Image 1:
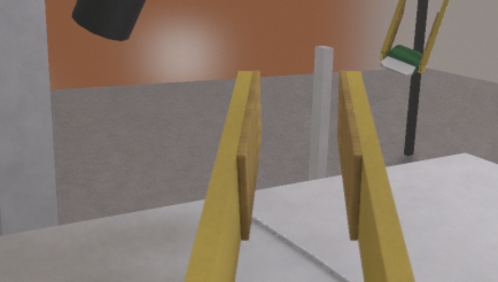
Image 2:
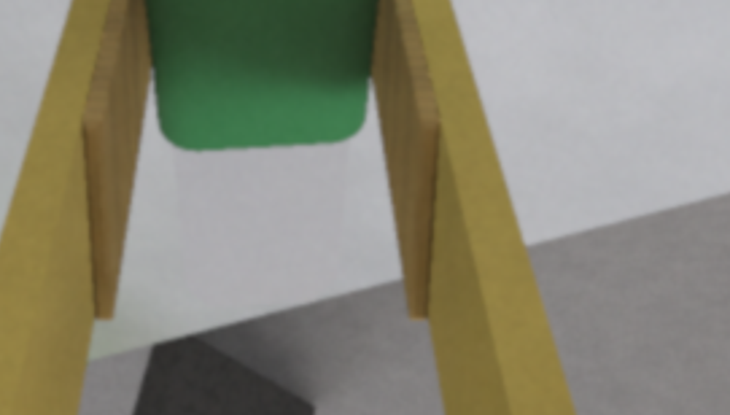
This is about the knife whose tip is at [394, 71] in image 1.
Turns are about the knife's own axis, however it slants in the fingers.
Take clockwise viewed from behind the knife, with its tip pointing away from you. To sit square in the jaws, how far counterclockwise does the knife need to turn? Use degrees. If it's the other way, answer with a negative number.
-4
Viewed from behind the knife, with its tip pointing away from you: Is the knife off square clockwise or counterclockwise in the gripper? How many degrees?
4° counterclockwise
